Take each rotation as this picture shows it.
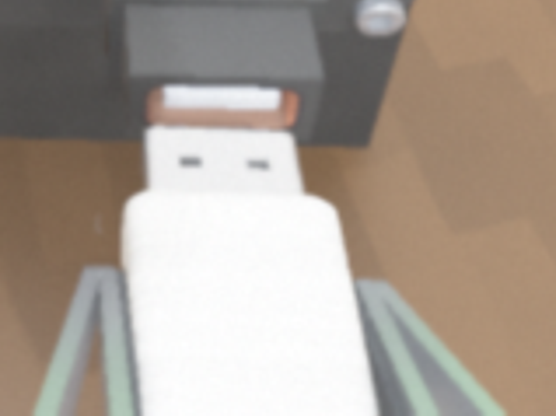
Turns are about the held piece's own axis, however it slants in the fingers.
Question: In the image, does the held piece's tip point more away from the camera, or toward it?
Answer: away
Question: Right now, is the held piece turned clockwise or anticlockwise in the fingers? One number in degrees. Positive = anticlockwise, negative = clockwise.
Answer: 0
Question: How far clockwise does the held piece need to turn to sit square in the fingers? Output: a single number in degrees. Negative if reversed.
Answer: 0
